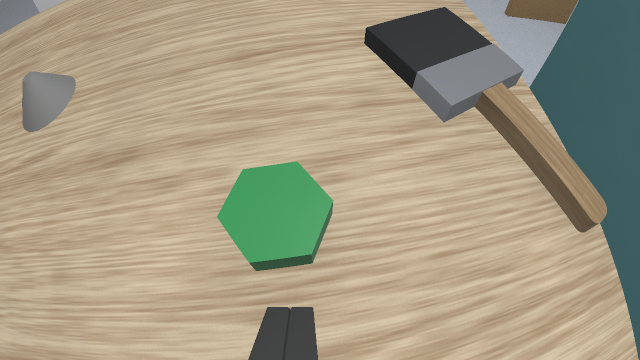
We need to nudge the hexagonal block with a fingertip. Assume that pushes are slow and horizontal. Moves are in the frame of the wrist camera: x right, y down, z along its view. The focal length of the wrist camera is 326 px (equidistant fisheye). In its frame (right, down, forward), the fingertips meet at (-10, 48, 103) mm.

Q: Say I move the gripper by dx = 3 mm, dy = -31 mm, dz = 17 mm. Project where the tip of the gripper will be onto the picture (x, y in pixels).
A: (302, 224)

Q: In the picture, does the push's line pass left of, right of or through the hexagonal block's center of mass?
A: Right of it

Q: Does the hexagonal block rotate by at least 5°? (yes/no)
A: yes

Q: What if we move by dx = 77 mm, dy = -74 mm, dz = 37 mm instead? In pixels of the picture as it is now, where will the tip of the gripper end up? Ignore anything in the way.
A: (465, 124)

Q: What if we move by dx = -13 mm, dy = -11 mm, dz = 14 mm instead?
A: (260, 278)
